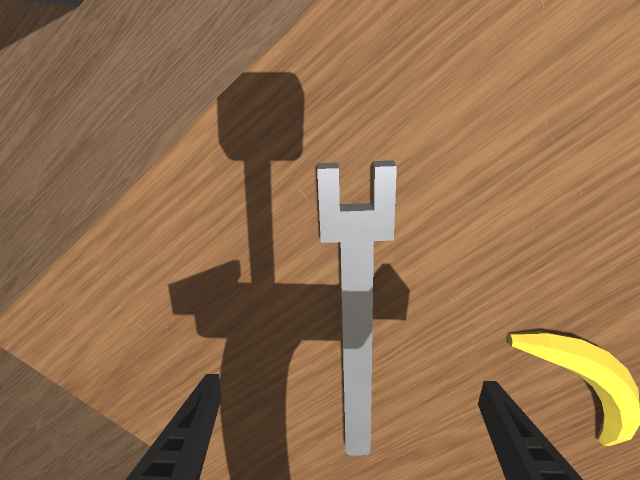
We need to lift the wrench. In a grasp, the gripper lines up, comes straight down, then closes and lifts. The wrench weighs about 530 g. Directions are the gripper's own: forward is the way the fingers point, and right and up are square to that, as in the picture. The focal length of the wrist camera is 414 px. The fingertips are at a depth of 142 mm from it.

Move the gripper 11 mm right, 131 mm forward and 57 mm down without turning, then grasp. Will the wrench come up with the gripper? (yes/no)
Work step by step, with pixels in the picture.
Open fingertips: (288, 302) and (419, 305)
Their height above the table: 5 mm
Way in: clear.
The fingers overlap it by 7 mm from their tips.
Width at the pads: 21 mm
Once gripped, the pads press on it head-on.
Weight: about 530 g
Center of mass: (357, 319), 13 mm horizontally from the middle of where it's gripped
The pads can hold that.
Answer: yes

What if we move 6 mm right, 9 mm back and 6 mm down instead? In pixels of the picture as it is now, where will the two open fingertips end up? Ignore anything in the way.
(234, 419) and (504, 426)

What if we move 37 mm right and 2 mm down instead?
(327, 393) and (587, 399)

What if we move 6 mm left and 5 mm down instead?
(202, 395) and (459, 402)

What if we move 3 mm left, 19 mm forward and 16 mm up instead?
(220, 312) and (463, 318)

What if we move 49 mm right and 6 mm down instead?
(362, 403) and (619, 409)

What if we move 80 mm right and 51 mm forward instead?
(424, 305) and (623, 309)

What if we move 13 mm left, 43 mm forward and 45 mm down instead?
(222, 387) and (407, 392)

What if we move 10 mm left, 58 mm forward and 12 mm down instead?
(230, 312) and (415, 316)
